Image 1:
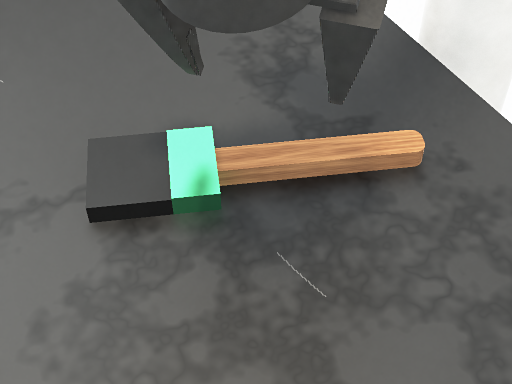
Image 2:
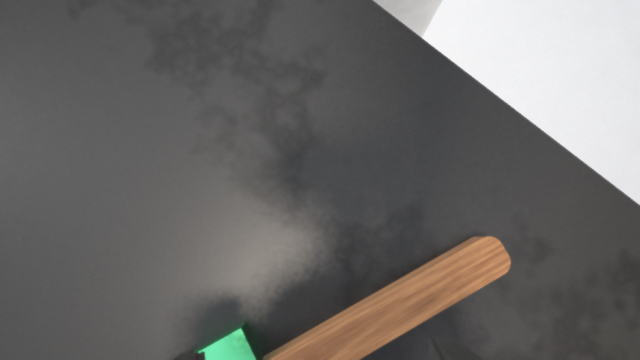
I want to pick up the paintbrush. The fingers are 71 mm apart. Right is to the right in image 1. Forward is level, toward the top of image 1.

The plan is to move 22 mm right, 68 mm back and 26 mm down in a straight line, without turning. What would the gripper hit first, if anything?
Nothing
